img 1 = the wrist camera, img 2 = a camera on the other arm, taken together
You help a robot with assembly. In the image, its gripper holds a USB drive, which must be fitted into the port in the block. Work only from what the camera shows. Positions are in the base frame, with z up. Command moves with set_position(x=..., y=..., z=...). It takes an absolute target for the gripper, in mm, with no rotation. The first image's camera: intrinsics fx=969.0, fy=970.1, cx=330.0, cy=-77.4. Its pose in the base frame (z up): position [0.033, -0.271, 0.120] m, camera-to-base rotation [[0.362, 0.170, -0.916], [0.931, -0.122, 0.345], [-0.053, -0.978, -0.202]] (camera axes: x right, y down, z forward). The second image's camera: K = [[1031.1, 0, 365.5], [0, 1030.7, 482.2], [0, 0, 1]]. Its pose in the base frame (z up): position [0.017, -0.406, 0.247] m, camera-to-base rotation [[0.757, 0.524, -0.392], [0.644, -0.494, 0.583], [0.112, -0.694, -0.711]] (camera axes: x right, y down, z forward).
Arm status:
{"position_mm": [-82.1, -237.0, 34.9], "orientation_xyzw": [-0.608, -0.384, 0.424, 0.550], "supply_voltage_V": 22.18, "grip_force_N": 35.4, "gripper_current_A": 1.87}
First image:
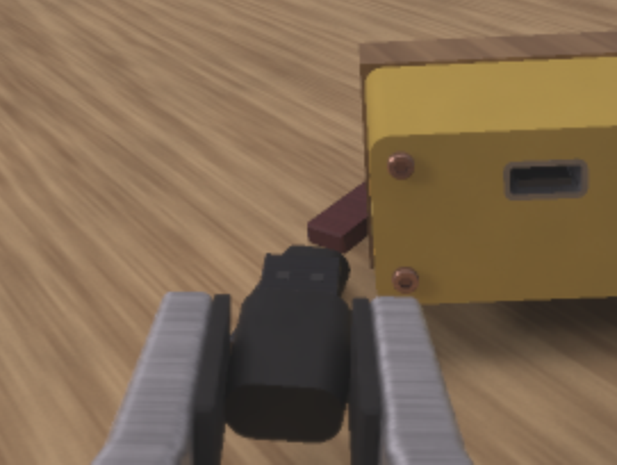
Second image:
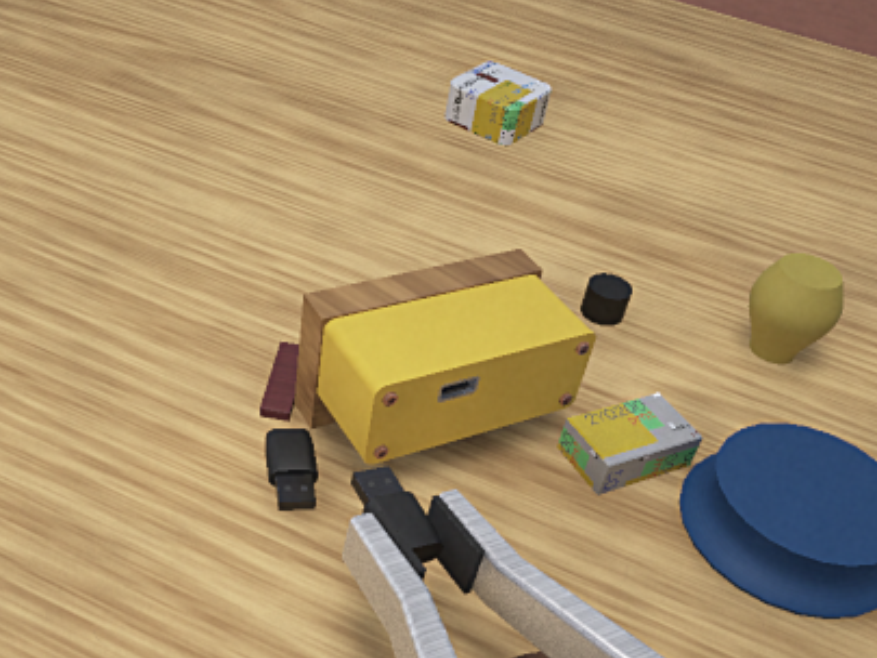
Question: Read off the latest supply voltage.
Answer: 22.18 V
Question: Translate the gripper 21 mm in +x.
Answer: set_position(x=-61.1, y=-237.0, z=34.9)
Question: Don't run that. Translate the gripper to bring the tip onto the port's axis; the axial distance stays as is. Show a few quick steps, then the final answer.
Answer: Now at [-82.1, -237.0, 34.9]
Move by [16.1, 39.9, 2.4]
x: -82.1 + 16.1 = -66.0
y: -237.0 + 39.9 = -197.1
z: 34.9 + 2.4 = 37.3
Answer: set_position(x=-66.0, y=-197.1, z=37.3)
